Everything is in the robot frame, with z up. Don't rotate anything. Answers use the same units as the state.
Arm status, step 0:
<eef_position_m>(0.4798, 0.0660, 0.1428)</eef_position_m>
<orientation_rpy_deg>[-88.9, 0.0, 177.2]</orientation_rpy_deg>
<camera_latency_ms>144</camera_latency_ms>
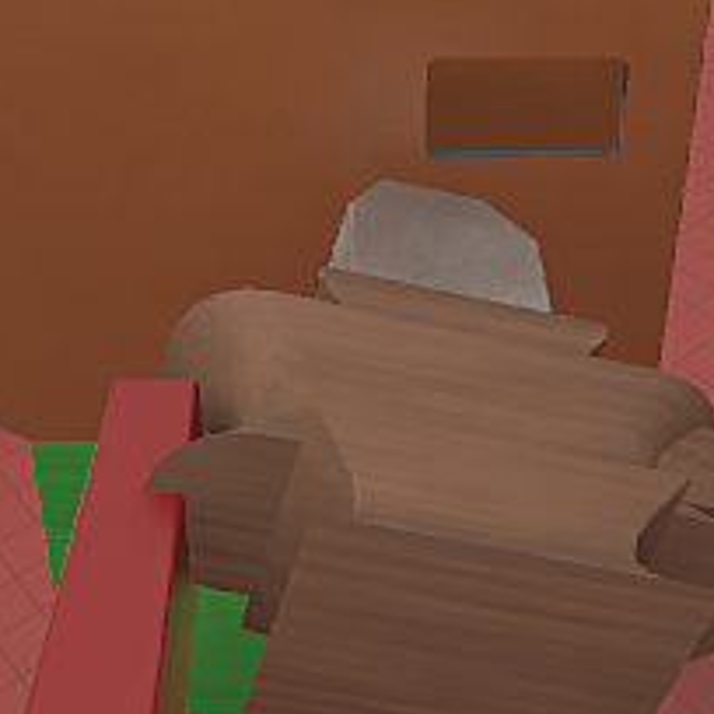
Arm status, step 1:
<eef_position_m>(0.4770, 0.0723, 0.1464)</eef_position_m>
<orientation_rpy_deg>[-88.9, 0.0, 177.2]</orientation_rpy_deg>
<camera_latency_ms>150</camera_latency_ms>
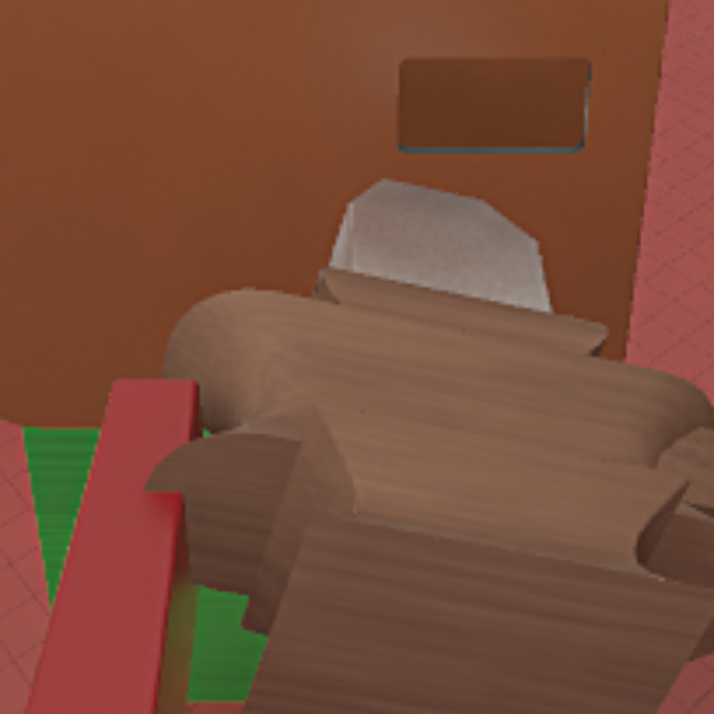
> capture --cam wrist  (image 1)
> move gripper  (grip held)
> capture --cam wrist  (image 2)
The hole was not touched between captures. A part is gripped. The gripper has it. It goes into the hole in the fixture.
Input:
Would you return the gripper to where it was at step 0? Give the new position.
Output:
(0.4798, 0.0660, 0.1428)
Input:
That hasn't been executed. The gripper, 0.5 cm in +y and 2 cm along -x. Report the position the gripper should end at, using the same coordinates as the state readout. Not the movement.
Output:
(0.4570, 0.0773, 0.1464)
